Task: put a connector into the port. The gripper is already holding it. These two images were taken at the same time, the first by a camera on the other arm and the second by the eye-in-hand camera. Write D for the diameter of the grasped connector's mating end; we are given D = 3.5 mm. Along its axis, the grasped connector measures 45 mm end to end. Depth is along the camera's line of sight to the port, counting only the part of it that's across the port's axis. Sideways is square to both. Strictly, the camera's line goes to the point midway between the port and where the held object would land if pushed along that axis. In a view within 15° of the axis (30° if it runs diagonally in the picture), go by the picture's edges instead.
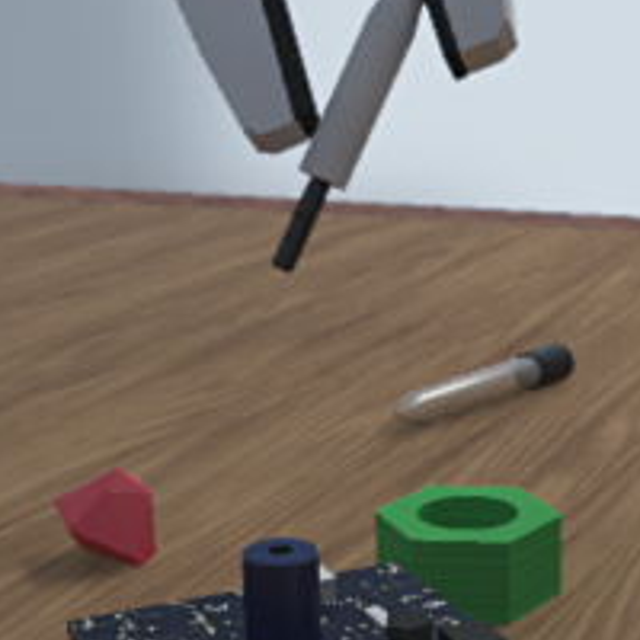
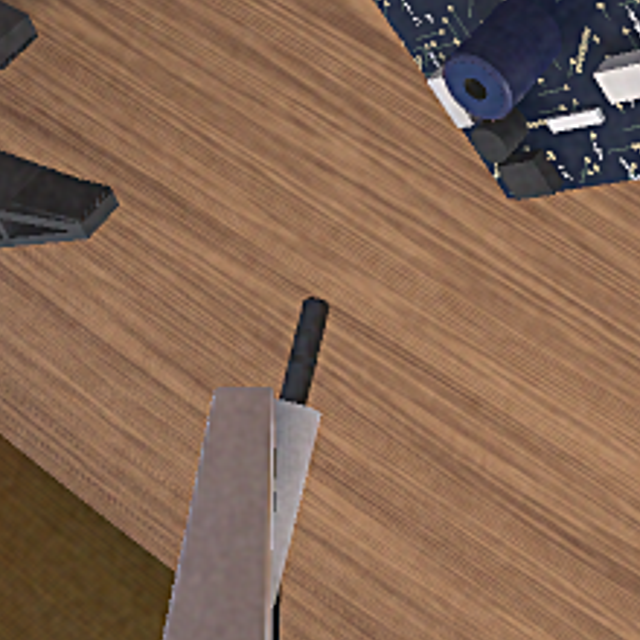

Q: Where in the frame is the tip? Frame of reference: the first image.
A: [280, 269]
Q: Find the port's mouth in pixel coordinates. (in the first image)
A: [279, 550]
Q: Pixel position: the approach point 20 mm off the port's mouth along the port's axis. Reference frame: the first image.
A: [273, 423]
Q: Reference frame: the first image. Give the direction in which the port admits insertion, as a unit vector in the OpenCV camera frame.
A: [0.02, 0.94, 0.34]
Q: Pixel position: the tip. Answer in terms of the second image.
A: [317, 300]
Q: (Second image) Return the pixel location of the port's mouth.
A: [475, 88]
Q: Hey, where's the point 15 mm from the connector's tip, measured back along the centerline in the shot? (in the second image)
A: [289, 414]
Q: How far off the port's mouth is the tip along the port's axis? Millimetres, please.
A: 42.2 mm
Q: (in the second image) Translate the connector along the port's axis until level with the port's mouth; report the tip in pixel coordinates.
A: [493, 102]
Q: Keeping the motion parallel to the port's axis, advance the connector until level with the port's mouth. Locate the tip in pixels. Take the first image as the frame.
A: [293, 543]
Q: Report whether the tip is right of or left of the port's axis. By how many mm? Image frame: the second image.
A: 3.2 mm right
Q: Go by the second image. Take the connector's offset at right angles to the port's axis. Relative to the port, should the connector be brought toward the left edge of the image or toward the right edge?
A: It should be brought toward the left edge.
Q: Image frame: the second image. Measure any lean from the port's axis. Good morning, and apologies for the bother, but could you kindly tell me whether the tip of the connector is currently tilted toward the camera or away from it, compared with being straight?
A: Toward
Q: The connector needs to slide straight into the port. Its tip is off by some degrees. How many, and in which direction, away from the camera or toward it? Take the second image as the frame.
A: 11 degrees, toward the camera.
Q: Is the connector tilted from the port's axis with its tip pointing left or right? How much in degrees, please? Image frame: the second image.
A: 28 deg left
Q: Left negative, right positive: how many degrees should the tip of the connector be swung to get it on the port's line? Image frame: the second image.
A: 28°
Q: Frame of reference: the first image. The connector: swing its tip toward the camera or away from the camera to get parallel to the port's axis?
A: Away
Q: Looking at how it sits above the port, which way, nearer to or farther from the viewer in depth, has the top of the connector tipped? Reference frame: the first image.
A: Away from the viewer
